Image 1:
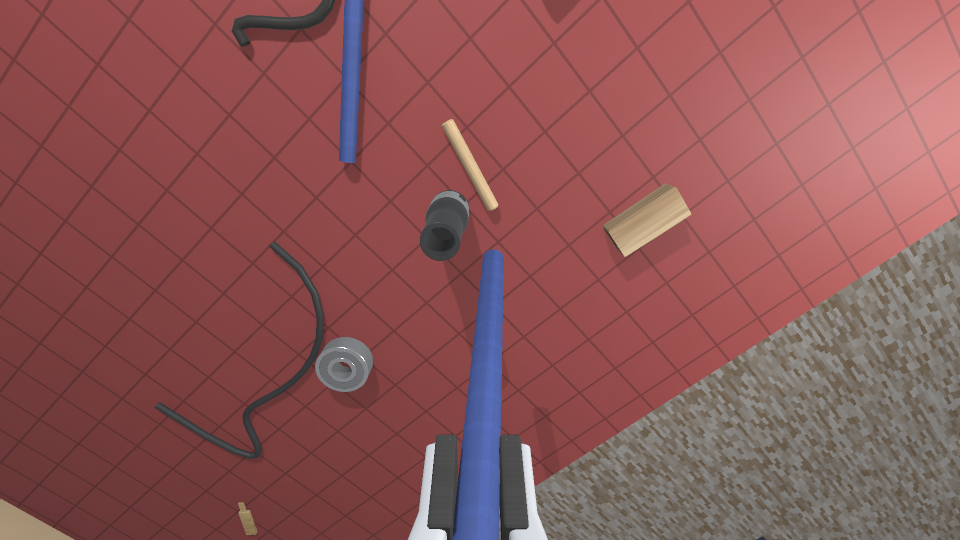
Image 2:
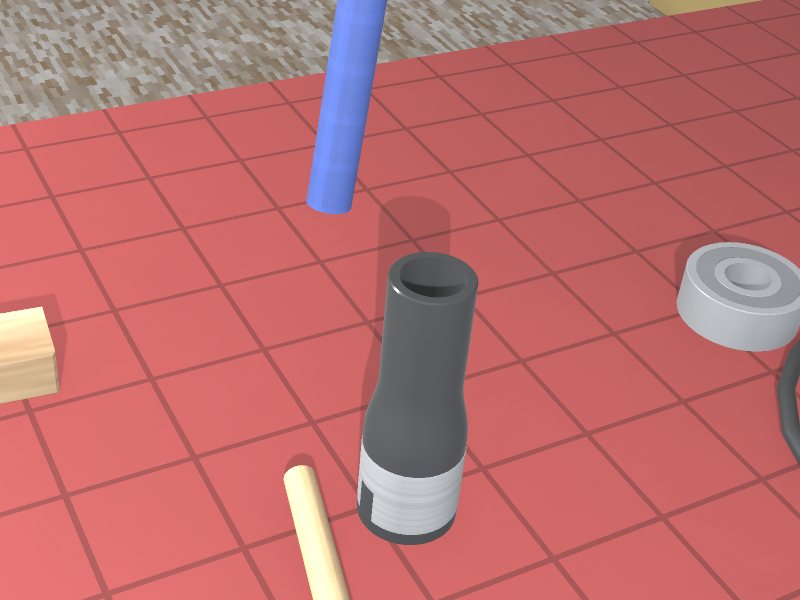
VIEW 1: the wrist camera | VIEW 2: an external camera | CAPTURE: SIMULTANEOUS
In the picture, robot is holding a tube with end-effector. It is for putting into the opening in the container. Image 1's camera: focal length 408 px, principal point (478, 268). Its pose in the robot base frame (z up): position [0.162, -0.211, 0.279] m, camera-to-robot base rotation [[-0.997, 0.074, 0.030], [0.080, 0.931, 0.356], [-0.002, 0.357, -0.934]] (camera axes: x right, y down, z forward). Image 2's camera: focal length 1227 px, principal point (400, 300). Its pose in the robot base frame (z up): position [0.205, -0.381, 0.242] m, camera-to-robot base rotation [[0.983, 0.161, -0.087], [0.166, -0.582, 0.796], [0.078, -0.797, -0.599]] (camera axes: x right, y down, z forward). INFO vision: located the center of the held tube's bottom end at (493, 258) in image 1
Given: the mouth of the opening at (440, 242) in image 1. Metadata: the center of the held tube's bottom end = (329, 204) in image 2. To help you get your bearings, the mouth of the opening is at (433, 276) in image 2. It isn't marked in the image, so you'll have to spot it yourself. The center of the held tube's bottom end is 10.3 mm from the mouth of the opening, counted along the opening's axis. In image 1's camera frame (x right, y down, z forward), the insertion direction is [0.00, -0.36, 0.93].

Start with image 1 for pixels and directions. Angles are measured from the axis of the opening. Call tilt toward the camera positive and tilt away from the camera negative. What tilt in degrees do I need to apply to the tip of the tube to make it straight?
-9.6°
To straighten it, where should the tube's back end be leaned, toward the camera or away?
It should be leaned toward the camera.
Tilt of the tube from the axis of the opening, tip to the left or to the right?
right
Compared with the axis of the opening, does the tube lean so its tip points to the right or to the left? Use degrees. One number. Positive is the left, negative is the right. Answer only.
-2.6
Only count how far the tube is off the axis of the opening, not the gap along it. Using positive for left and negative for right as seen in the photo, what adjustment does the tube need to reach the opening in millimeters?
+27.8 mm
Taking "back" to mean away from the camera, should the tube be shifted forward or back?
forward
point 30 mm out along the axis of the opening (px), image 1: (434, 261)
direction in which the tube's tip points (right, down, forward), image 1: [0.06, -0.50, 0.86]
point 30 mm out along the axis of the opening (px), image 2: (446, 165)
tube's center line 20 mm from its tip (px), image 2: (342, 124)
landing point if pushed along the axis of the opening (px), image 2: (327, 240)
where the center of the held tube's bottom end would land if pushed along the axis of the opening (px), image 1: (492, 252)
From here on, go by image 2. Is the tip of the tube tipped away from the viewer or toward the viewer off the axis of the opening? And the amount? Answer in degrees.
toward, 8.3°
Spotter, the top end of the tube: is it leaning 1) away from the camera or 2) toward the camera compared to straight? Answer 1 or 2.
1
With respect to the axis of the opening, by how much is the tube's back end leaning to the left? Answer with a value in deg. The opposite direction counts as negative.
-5.4
